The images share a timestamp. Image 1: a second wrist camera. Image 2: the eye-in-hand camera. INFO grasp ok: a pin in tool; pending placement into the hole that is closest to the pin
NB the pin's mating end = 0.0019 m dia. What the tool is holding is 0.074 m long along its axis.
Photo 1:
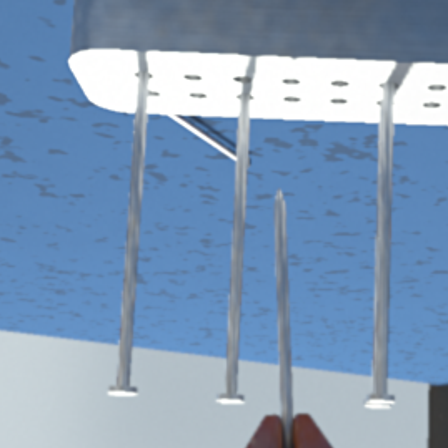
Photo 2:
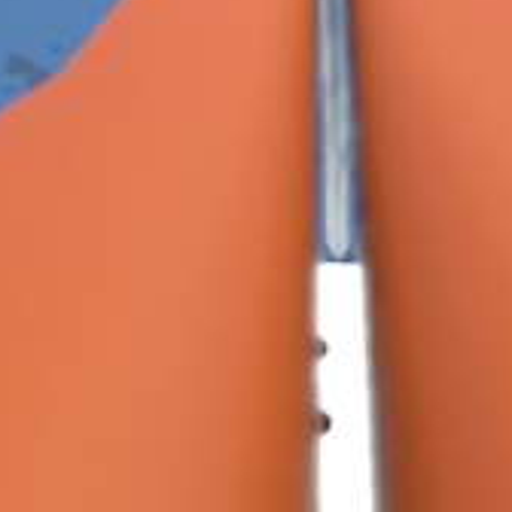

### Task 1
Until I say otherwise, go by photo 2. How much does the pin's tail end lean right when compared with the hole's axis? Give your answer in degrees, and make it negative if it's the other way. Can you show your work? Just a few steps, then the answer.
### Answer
Leading end at (339, 258)
30 mm back along its center line: (332, 21)
If it were straight, that would be at (362, 4)
The difference has a component of 28.5 px left
At about 13.71 px/mm, that's 28.5 / 13.71 = 2.1 mm
Its tail end leans asin(2.1 / 30) = 4° that way, so its leading end points right
Answer: -4

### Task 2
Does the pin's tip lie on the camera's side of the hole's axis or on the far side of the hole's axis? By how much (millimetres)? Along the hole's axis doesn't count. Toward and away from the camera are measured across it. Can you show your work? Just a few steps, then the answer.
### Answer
Photo 2: leading end at (339, 258), hole at (313, 348)
Photo 1: leading end at (279, 188), hole at (292, 99)
Let g be the gap along the axis, d the offset away from photo 2's camera, and s the offset to the right in photo 2
s ≈ 1.6 mm
In photo 2 it looks 7.3 mm out along the axis: 0.57 g + 0.82 d - 0.01 s = 7.3
In photo 1 it looks 13.7 mm out along the axis: 0.93 g + 0.36 d - 0.03 s = 13.7
Solving: g = 15.5 mm, d = -1.9 mm
Answer: 1.9 mm to the camera's side

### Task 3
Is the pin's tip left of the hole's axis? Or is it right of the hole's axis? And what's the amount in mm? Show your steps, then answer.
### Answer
Leading end at (339, 258), hole at (313, 348)
Gap along the axis ≈ 15.4 mm
Pushed straight in, it lands at (329, 367)
Its miss has a component of 17.8 px right
Scale that way ≈ 11.32 px/mm
Offset = 17.8 / 11.32 = 1.6 mm
Answer: 1.6 mm right

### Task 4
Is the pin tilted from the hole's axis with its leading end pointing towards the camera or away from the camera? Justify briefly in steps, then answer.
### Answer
Leading end at (339, 258)
30 mm back along its center line: (332, 21)
If it were straight, that would be at (362, 4)
The difference has a component of 17.9 px towards the camera
At about 9.86 px/mm, that's 17.9 / 9.86 = 1.8 mm
Its tail end leans asin(1.8 / 30) = 3° that way, so its leading end points away from the camera
Answer: Away
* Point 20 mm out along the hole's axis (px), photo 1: (287, 220)
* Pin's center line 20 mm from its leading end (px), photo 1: (283, 313)
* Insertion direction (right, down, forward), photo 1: [0.03, -0.98, 0.17]
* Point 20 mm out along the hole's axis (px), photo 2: (324, 204)
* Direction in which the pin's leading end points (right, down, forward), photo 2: [0.04, 0.74, 0.67]
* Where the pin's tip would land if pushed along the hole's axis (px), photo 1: (283, 94)

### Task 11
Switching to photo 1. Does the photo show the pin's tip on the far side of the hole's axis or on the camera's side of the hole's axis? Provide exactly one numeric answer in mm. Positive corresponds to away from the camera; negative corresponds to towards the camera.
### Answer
-1.9

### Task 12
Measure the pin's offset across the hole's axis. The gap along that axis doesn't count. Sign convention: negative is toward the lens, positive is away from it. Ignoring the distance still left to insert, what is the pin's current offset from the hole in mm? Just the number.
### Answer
-1.9

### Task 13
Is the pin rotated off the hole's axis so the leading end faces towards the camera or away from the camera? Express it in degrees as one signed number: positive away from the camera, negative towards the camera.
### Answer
3

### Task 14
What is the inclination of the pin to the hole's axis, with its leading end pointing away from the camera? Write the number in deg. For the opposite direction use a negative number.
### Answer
3
